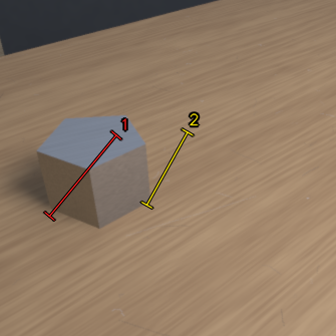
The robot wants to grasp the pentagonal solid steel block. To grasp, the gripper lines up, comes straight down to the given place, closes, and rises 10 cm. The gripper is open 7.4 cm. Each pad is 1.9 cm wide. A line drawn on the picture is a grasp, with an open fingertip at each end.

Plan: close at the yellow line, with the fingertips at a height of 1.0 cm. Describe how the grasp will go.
A finger catches its edge, and pushes it aside.
